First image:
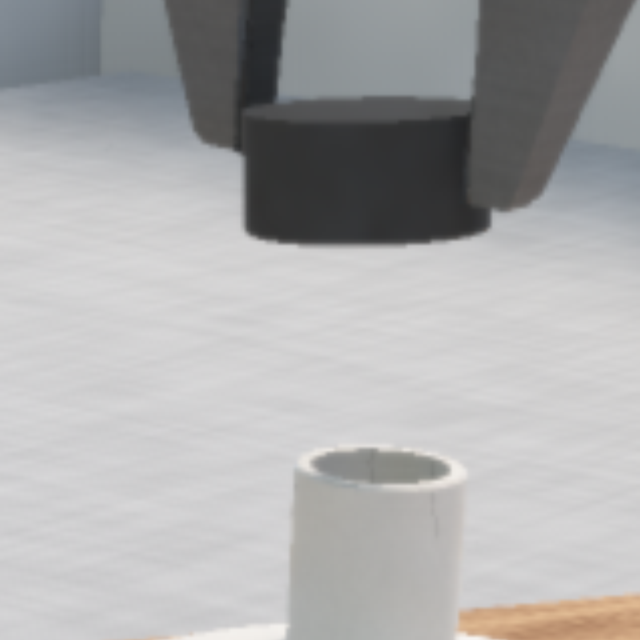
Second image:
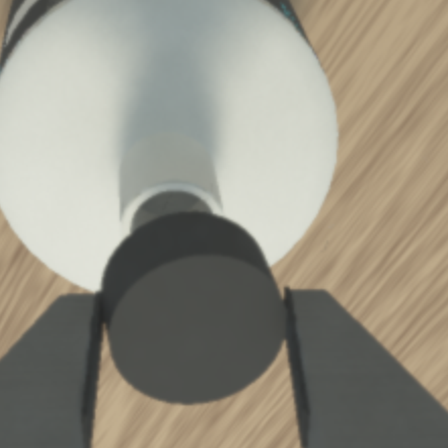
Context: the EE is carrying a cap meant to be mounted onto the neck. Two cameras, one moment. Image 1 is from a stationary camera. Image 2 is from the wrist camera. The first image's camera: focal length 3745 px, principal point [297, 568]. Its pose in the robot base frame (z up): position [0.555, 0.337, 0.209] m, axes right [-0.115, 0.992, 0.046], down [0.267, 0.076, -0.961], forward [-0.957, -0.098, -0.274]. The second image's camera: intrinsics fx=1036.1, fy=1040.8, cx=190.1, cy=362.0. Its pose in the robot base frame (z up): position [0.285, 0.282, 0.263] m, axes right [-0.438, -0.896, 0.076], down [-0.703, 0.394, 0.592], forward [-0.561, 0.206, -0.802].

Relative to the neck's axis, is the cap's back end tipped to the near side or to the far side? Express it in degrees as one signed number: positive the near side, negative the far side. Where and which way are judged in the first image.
-3

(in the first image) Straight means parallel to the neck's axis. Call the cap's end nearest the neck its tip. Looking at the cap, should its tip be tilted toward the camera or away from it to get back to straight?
away

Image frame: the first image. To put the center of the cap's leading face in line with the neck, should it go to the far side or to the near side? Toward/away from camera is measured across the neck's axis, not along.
Far side

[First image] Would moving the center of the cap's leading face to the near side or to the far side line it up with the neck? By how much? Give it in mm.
3.8 mm to the far side

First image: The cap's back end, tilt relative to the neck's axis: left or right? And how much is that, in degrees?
4° left

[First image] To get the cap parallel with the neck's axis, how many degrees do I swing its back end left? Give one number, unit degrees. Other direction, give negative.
-4
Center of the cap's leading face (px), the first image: [368, 230]
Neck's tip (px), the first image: [381, 466]
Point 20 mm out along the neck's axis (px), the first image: [392, 261]
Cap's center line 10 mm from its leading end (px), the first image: [366, 122]
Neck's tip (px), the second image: [173, 229]
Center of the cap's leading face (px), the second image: [184, 285]
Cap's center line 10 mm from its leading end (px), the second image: [197, 328]
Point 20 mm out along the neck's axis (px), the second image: [182, 299]
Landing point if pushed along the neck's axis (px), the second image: [173, 203]
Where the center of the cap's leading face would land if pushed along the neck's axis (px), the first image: [355, 474]
